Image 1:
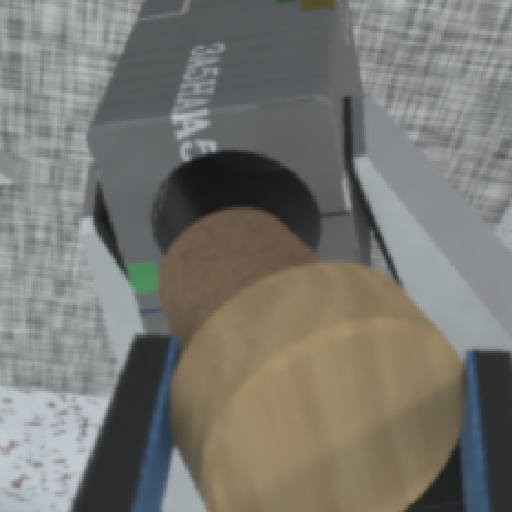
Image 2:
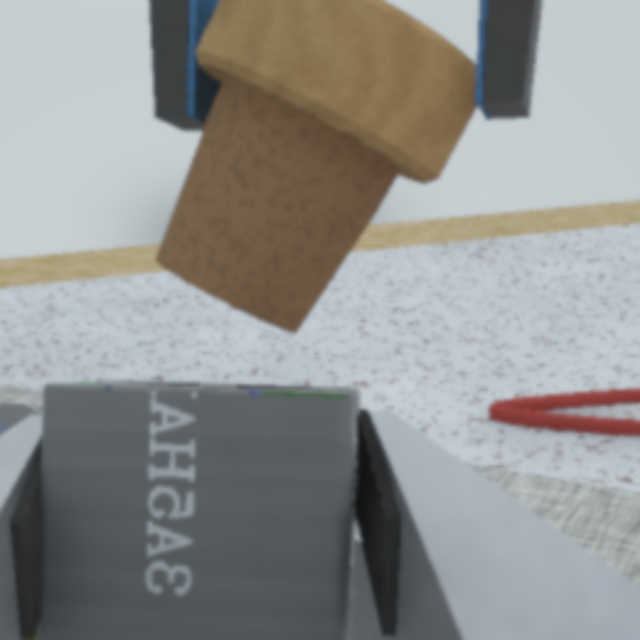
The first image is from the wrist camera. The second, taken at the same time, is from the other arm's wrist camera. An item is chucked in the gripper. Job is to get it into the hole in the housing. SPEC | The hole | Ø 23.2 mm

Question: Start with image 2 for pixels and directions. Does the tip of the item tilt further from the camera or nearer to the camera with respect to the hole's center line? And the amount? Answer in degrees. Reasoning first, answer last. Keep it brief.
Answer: If it were straight, the item would be seen about 93° from end-on
It's seen about 85° from end-on
Its back end leans 93 - 85 = 8° nearer to the camera, so its tip points further from the camera
=> 8° further

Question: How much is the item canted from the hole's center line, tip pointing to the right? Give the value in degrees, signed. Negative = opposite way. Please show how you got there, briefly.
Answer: Tip at (226, 296)
30 mm back along its center line: (346, 59)
If it were straight, that would be at (234, 37)
The difference has a component of 111.4 px to the right
At about 8.69 px/mm, that's 111.4 / 8.69 = 12.8 mm
Its back end leans asin(12.8 / 30) = 25° that way, so its tip points to the left
=> -25

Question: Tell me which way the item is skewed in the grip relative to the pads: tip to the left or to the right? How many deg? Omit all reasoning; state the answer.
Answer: 27° left
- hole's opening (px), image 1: (236, 224)
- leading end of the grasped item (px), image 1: (227, 272)
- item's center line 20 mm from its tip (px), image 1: (288, 364)
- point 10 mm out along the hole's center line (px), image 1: (228, 267)
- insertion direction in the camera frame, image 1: [0.06, -0.52, 0.85]
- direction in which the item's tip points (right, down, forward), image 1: [-0.39, -0.47, 0.79]
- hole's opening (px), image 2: (225, 385)
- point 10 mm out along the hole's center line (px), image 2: (227, 301)
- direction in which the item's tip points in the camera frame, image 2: [-0.45, 0.87, 0.20]
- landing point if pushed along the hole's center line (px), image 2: (223, 385)
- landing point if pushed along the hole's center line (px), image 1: (235, 227)
